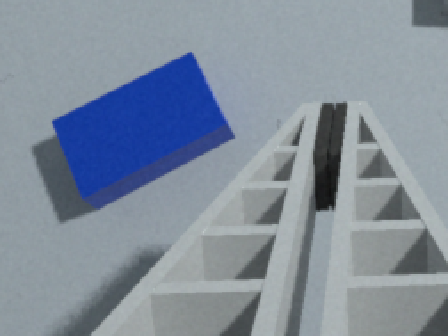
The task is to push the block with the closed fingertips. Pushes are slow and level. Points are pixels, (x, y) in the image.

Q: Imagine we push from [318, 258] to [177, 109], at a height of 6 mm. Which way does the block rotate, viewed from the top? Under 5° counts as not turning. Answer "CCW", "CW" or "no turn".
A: CCW
